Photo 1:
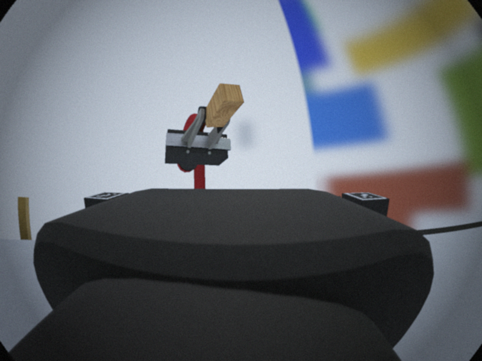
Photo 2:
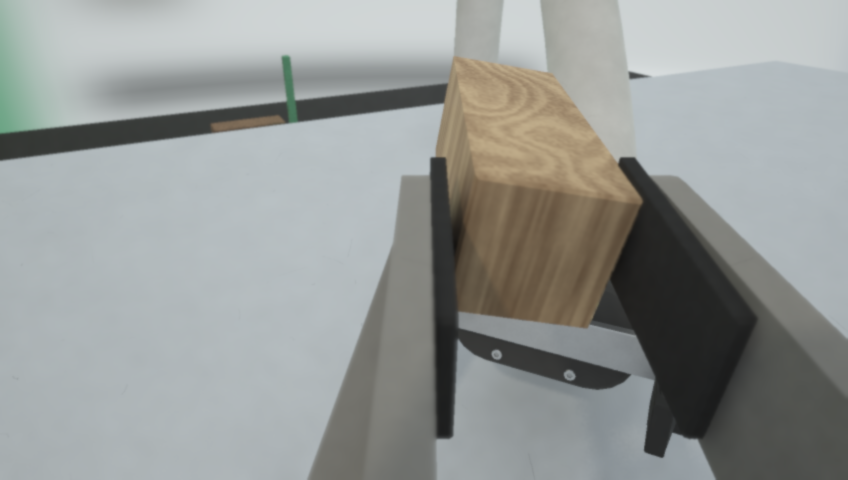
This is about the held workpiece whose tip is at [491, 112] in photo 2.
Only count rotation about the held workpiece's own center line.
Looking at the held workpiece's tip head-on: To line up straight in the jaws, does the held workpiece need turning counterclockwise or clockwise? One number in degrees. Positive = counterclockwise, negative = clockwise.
-10
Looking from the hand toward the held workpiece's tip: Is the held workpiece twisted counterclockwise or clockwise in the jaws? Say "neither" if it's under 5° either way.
clockwise
